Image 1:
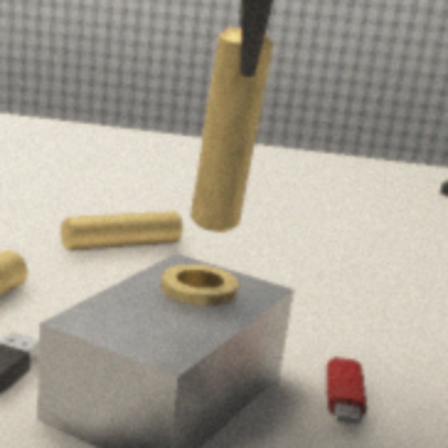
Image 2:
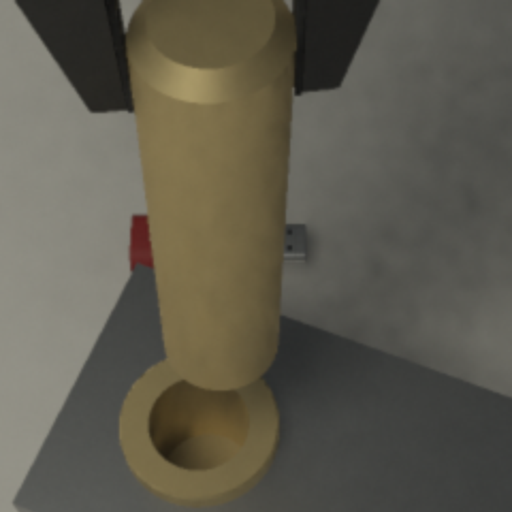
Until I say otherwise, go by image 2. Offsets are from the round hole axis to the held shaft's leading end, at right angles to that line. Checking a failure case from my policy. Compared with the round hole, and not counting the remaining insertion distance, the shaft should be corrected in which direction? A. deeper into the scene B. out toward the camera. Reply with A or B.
B
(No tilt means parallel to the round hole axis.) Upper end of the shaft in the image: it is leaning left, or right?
right
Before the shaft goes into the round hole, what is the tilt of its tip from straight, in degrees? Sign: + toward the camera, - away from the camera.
+3°
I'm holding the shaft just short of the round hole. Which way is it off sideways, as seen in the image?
Right.
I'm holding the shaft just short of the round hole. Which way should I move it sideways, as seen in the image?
Left.
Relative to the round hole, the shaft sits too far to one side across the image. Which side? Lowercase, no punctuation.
right
